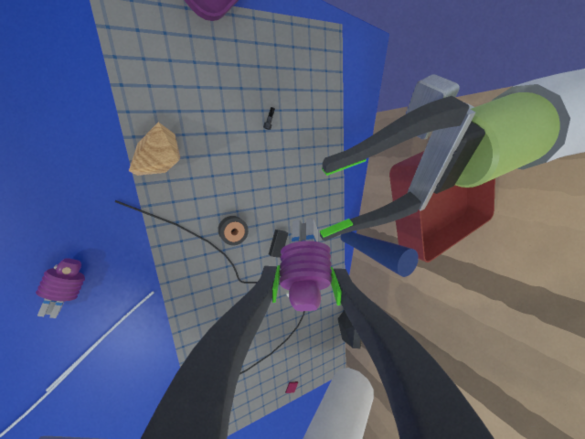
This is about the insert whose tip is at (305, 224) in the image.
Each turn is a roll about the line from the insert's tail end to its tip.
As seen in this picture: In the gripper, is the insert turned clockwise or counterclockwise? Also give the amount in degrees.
counterclockwise, 18°
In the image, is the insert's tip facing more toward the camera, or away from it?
away
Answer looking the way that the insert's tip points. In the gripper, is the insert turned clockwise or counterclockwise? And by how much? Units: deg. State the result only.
counterclockwise, 18°
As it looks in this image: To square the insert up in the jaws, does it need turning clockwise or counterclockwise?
clockwise
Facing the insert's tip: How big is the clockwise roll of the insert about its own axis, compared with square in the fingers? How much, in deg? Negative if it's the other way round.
+18
